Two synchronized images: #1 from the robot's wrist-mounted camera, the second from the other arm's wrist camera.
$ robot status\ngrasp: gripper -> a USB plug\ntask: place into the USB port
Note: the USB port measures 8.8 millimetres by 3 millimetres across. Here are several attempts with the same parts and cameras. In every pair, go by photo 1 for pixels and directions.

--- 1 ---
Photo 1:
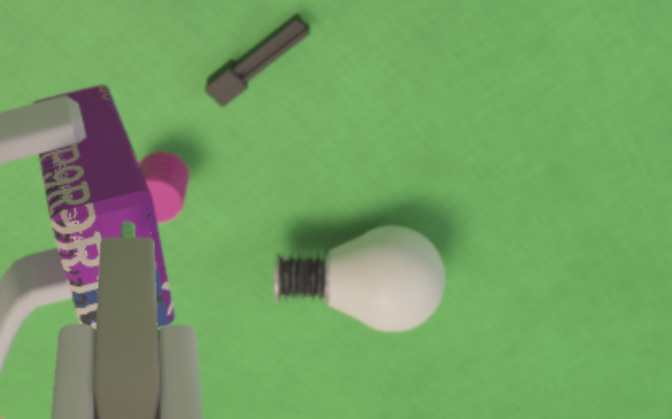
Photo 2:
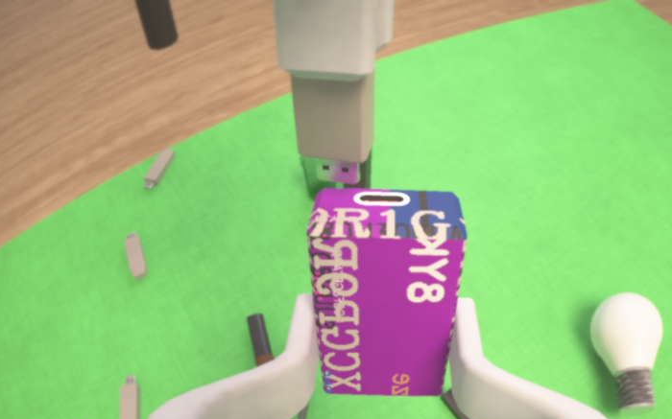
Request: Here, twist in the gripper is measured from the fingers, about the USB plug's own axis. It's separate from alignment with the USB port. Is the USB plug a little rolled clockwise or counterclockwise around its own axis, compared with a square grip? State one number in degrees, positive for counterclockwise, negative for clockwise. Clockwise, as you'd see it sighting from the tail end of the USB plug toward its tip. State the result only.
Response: 0
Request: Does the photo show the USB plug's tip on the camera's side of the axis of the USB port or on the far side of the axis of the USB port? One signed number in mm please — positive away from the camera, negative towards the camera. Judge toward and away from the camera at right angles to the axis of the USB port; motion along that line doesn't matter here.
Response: -8.4
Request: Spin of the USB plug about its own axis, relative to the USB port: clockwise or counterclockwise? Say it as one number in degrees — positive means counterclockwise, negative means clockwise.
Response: -10
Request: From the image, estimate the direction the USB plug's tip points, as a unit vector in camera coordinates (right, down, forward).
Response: [-0.03, -0.66, 0.75]

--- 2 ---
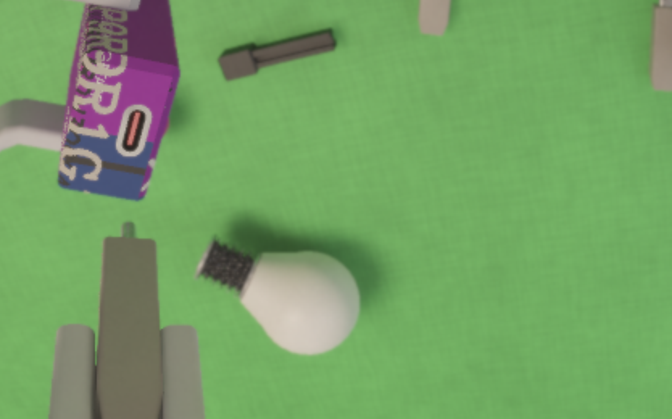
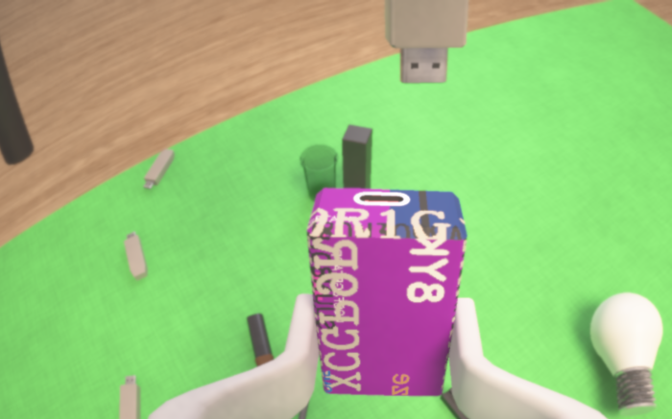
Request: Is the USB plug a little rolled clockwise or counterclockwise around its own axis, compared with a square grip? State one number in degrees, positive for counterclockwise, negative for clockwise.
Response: -4
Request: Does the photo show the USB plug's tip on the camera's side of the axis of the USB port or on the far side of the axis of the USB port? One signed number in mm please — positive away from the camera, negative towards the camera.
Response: 6.6
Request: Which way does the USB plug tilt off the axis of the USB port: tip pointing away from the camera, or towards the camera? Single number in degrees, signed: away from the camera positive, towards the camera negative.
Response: 2
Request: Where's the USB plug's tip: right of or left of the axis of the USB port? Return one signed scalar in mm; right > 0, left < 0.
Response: -1.5
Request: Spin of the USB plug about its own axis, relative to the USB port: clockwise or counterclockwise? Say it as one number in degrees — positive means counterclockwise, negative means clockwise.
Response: 8
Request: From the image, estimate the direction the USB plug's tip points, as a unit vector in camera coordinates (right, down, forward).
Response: [-0.03, -0.66, 0.75]
